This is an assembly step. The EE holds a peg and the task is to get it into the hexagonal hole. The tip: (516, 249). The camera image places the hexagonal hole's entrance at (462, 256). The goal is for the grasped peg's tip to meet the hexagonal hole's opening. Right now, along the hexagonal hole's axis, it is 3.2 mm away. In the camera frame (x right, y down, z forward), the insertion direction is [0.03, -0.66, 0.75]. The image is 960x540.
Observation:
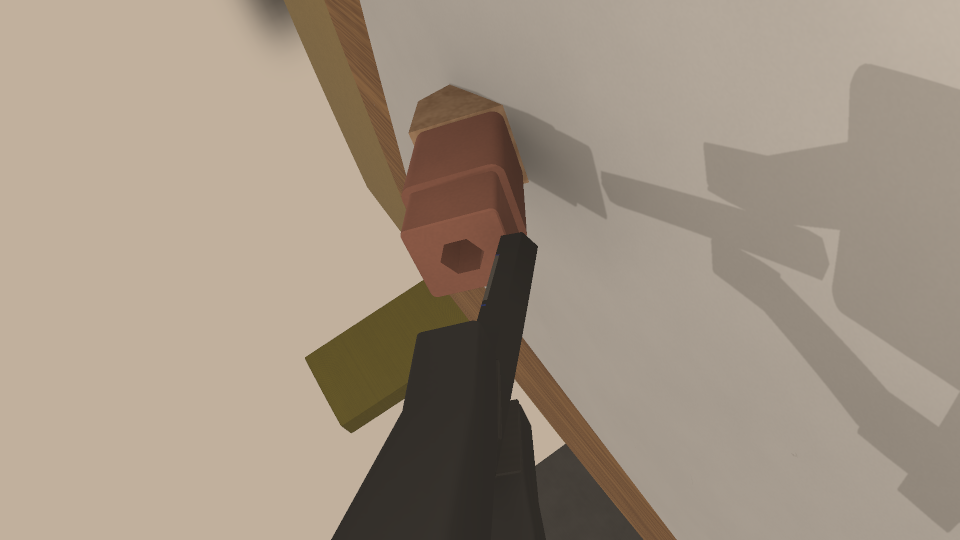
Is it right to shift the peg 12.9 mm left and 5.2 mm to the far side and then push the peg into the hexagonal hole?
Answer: Not yet. Swing the peg's back end 9 deg right and 5 deg to the far side, pivoting on its tip. Then make that move, and slide it straight in.
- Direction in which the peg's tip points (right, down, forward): [0.18, -0.58, 0.80]
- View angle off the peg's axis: 34 deg
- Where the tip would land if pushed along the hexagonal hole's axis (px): (516, 241)
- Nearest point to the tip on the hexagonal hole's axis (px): (461, 265)
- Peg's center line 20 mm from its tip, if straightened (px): (519, 312)
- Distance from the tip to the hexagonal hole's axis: 13.9 mm
